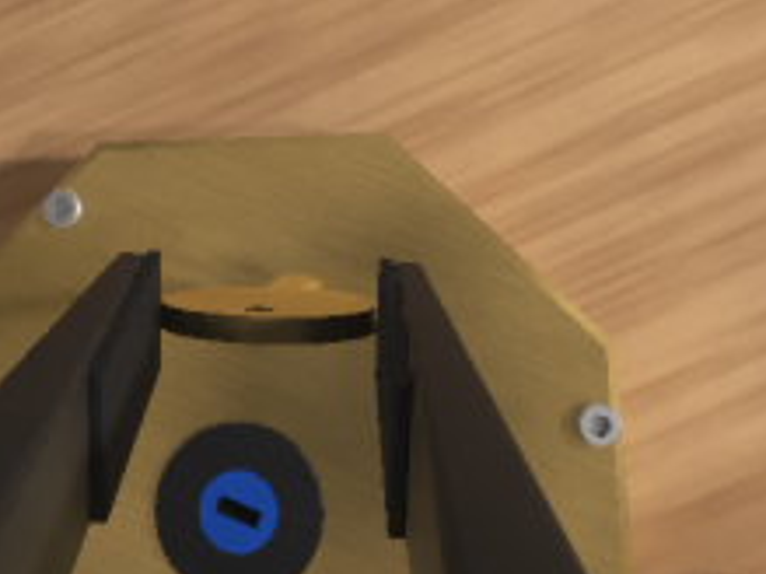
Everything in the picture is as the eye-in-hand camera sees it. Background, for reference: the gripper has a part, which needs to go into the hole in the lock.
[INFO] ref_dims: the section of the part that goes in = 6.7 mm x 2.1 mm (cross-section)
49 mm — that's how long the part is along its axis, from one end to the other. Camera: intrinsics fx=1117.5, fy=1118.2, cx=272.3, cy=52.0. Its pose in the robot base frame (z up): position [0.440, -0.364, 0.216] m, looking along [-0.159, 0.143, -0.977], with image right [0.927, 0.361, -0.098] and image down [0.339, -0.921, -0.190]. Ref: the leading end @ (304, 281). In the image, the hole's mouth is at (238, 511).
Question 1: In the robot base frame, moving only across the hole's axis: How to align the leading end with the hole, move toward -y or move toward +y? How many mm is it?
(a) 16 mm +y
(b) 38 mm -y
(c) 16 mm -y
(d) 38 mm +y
b

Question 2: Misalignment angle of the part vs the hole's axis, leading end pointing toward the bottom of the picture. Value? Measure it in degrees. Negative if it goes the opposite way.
-6

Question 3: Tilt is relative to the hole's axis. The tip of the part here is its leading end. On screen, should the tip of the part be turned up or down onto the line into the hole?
down

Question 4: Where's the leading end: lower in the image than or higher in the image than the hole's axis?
Higher

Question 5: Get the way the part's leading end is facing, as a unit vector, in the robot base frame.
[0.02, 0.11, -0.99]

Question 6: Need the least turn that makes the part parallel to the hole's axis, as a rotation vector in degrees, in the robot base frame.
[-7, 1, 0]

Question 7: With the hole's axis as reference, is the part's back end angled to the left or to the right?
Left

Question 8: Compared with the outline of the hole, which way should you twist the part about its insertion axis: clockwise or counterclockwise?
Twist it clockwise.

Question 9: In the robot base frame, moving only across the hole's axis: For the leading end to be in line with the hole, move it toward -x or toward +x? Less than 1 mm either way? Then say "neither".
+x

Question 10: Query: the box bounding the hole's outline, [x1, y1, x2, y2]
[214, 494, 262, 529]

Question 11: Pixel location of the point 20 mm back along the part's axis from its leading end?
(286, 297)

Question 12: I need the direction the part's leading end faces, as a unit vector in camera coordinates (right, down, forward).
[0.15, 0.09, 0.98]

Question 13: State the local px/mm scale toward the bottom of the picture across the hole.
6.6

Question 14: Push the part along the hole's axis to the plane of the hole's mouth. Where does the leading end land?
(309, 280)

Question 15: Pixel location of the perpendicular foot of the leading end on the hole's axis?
(229, 526)
